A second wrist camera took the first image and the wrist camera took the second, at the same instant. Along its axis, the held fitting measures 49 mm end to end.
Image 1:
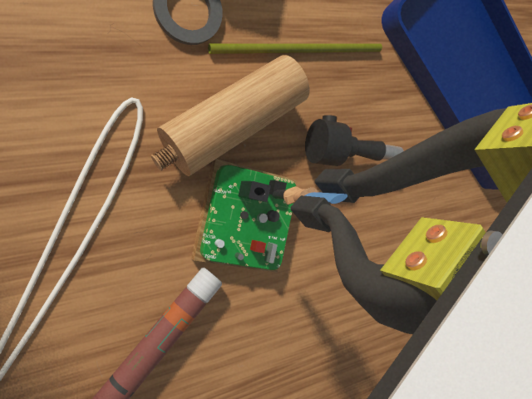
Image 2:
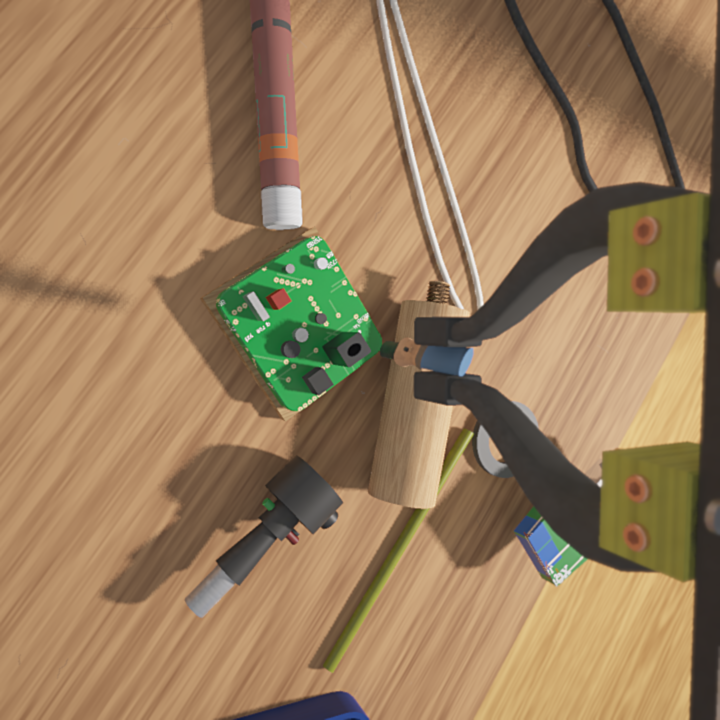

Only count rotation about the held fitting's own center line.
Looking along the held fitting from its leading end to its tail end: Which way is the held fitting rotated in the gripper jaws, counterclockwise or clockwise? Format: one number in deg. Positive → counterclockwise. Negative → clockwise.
26
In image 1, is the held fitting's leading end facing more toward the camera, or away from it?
Away
